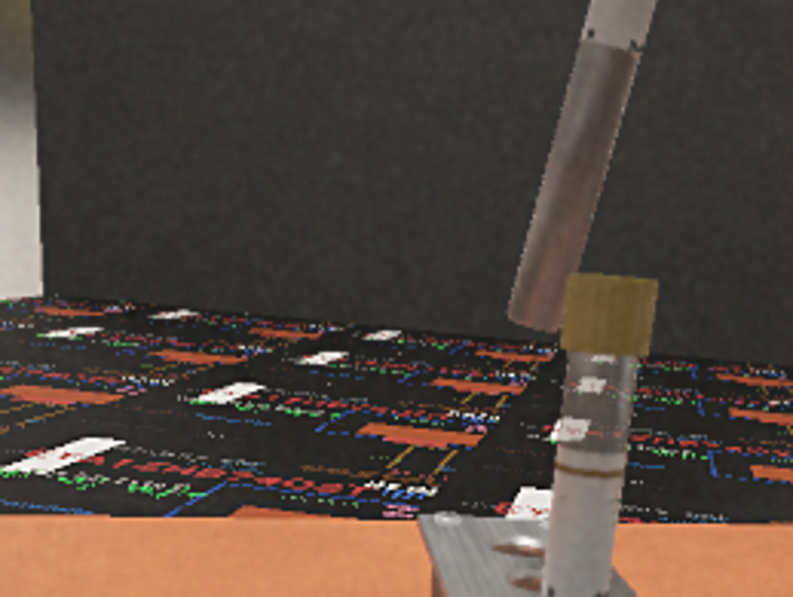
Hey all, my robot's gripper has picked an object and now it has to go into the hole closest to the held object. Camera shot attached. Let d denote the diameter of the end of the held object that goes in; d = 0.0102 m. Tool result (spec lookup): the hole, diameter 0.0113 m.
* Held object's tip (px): [532, 325]
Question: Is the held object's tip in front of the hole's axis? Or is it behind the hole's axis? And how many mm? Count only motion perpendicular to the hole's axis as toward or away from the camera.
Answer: Behind, 3 mm
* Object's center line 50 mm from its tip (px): [617, 23]
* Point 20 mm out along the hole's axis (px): [531, 442]
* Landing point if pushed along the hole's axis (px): [510, 541]
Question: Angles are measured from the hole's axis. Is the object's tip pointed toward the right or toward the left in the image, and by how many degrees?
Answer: Toward the left, 10°
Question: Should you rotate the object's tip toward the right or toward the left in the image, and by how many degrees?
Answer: Toward the right, 10°
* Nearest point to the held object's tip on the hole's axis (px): [543, 327]
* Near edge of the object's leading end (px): [531, 328]
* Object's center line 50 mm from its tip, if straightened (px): [563, 16]
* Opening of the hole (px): [521, 546]
